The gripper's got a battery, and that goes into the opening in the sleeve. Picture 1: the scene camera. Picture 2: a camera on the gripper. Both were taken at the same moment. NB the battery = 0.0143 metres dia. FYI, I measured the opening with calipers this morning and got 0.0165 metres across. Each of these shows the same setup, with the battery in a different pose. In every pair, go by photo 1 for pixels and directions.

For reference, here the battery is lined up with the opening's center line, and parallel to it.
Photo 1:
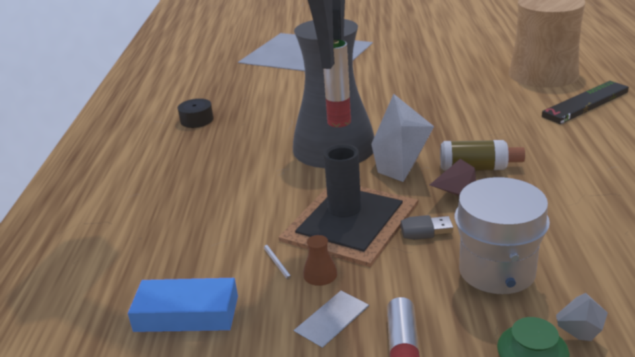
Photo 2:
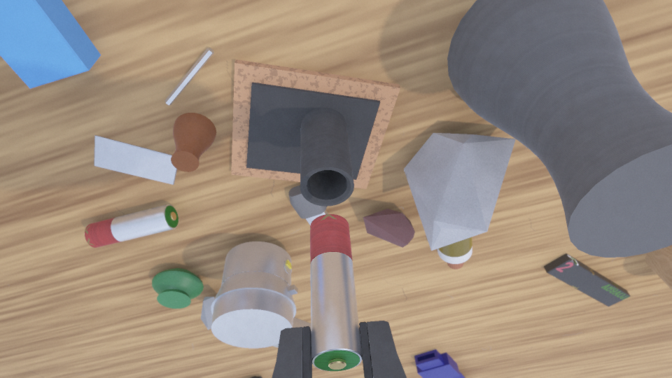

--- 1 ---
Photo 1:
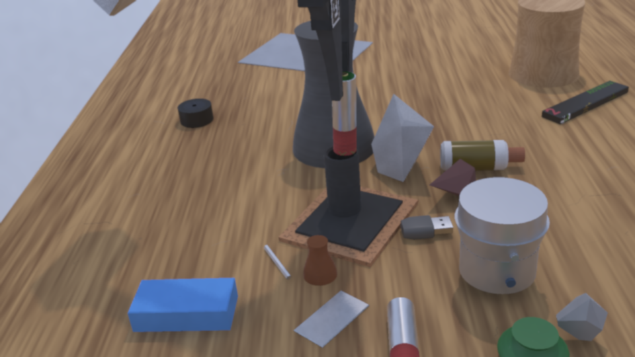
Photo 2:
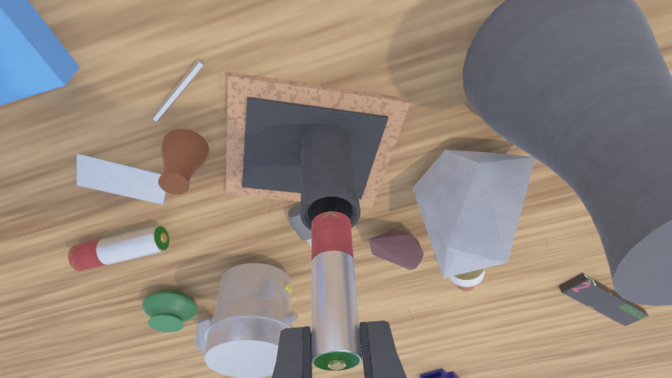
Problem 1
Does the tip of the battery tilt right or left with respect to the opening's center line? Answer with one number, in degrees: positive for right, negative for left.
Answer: -2
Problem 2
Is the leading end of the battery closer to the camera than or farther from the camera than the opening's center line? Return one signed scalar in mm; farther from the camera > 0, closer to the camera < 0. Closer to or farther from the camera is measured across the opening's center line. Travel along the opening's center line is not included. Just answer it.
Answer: -1
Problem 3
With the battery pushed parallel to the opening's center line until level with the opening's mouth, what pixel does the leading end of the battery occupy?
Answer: x=345, y=152
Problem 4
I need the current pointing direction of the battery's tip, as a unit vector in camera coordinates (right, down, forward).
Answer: [0.04, 0.84, 0.54]

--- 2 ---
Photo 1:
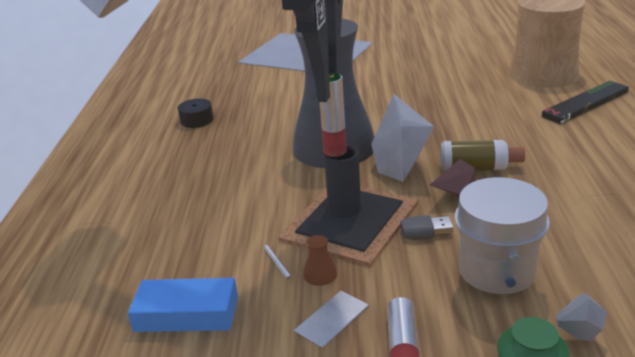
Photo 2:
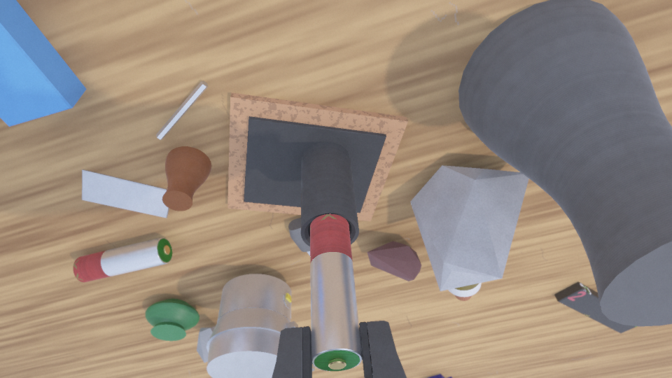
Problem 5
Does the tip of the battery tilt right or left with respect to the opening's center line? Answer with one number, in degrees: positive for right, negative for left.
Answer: 0
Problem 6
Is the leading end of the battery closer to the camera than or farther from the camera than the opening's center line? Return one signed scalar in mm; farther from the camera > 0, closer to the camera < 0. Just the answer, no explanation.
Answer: 1
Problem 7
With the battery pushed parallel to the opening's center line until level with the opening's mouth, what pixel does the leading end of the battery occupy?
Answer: x=335, y=151
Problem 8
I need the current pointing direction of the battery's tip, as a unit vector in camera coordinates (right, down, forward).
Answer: [0.07, 0.85, 0.52]

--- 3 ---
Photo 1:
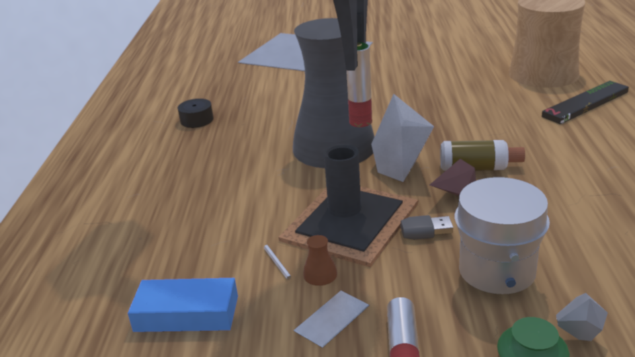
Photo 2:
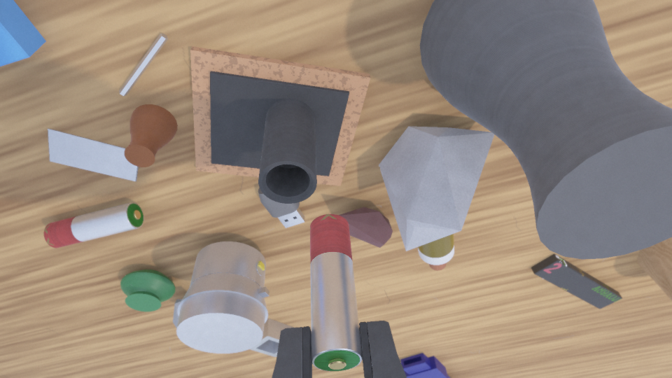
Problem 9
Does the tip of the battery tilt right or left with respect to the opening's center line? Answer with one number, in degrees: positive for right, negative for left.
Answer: 0
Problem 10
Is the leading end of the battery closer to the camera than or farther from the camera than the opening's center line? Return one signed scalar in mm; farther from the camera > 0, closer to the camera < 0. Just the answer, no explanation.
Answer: 11
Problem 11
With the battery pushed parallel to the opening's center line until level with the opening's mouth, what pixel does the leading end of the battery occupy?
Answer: x=361, y=142
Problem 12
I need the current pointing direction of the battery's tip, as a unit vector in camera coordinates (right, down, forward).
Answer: [0.07, 0.85, 0.52]

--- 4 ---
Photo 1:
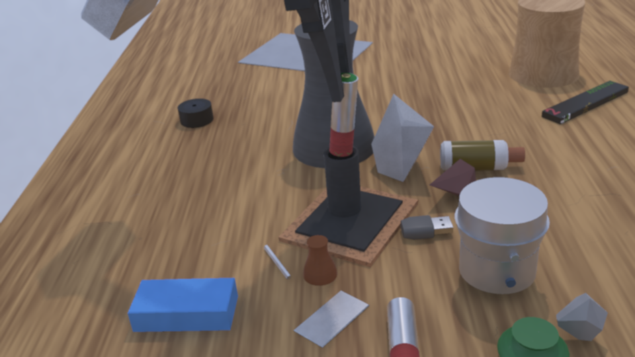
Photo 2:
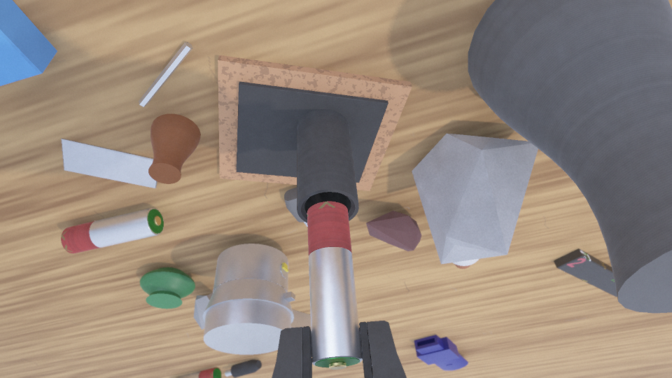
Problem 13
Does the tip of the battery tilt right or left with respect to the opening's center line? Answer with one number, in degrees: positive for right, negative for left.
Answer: -7
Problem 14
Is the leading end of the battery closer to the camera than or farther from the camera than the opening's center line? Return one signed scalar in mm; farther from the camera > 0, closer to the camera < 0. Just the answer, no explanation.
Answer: 0
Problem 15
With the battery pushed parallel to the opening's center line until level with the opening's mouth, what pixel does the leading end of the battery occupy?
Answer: x=341, y=152
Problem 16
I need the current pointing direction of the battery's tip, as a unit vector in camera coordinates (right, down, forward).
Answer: [-0.04, 0.84, 0.54]

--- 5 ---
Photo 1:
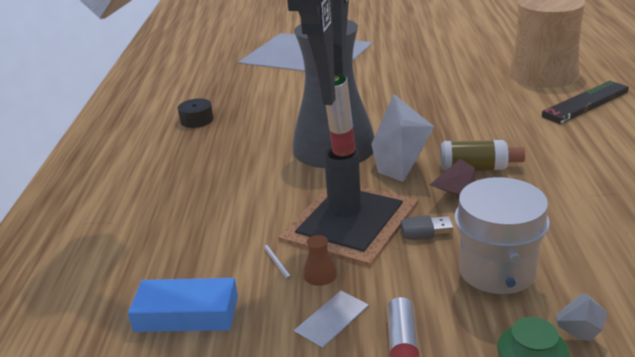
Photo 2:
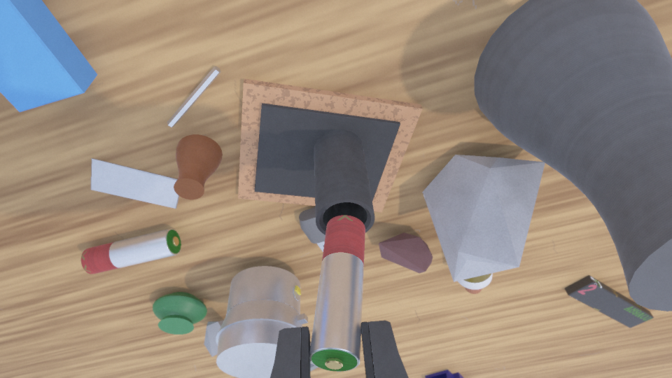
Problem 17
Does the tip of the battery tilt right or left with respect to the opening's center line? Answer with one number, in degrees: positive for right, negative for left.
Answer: 3
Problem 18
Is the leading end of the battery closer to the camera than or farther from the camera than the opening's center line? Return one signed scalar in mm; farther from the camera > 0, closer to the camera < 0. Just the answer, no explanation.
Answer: 0
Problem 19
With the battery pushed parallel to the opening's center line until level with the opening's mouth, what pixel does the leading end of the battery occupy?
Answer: x=344, y=152
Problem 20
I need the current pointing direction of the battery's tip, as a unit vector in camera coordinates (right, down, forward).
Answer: [0.13, 0.78, 0.62]
